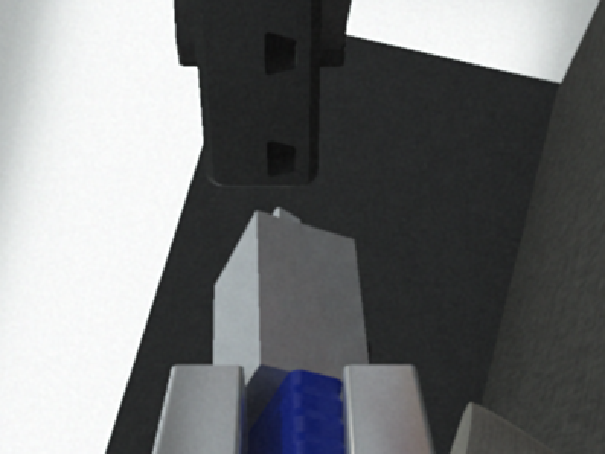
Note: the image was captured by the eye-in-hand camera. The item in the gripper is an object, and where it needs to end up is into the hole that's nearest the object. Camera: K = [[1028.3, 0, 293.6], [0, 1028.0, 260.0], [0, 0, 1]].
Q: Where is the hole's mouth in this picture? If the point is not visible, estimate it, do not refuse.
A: (281, 158)
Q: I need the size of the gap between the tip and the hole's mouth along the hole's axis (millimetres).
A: 25
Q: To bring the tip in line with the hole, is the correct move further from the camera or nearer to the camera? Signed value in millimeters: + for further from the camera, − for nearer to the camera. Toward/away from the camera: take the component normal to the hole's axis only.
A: +7
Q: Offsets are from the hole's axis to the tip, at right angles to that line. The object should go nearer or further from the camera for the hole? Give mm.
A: Further, 7 mm.
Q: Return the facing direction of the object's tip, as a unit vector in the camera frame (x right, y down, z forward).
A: [-0.04, -0.71, 0.71]
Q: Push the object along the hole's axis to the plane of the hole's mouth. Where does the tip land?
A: (282, 128)
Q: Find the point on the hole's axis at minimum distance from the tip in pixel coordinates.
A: (280, 258)
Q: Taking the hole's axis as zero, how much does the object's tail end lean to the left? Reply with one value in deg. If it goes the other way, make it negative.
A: -2.3
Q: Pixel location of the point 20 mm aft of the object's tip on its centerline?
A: (286, 325)
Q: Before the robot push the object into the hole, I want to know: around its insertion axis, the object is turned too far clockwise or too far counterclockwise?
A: Too far clockwise
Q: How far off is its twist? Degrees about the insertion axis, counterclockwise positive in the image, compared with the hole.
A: -23.8
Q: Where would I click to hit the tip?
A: (281, 227)
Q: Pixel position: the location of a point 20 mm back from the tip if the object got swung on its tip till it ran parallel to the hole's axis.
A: (280, 325)
